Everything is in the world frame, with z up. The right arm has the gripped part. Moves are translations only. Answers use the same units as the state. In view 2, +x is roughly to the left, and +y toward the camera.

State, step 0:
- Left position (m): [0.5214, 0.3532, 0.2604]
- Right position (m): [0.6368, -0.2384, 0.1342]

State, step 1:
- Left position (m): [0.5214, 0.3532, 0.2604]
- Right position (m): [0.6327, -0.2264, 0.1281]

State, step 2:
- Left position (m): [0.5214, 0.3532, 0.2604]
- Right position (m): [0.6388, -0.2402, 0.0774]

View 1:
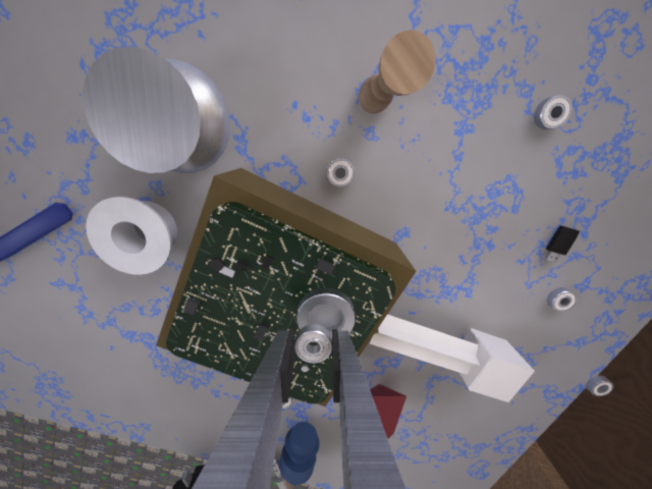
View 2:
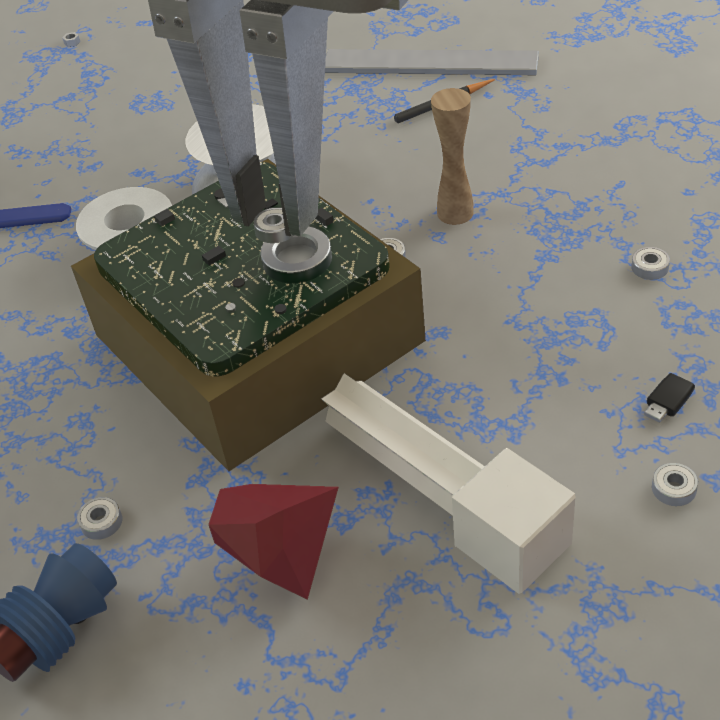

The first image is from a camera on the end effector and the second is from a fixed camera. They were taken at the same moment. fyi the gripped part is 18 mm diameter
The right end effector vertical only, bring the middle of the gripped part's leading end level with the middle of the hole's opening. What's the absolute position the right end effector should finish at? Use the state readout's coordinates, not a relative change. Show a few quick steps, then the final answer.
Now at [0.6388, -0.2402, 0.0774]
Move by [0.0000, 0.0000, -0.0113]
x: 0.6388 + 0.0000 = 0.6388
y: -0.2402 + 0.0000 = -0.2402
z: 0.0774 - 0.0113 = 0.0661
Answer: [0.6388, -0.2402, 0.0661]
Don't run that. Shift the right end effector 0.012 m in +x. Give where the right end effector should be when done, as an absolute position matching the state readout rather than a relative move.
[0.6508, -0.2402, 0.0774]
